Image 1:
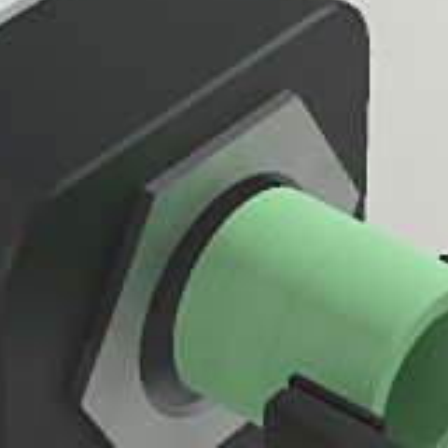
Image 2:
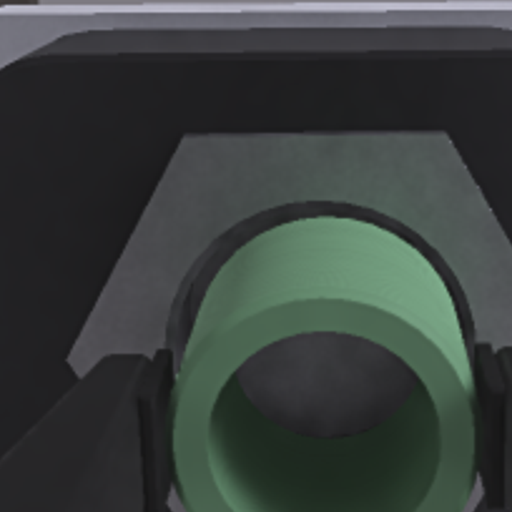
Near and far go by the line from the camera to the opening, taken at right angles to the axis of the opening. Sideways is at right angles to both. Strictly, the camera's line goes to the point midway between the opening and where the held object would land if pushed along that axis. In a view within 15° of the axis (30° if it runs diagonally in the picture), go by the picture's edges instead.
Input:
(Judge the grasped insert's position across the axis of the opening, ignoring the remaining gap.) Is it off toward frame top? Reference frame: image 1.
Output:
Yes
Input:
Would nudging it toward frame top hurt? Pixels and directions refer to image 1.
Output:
Yes
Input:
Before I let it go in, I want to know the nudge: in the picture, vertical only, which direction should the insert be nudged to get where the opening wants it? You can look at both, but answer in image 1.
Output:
Down
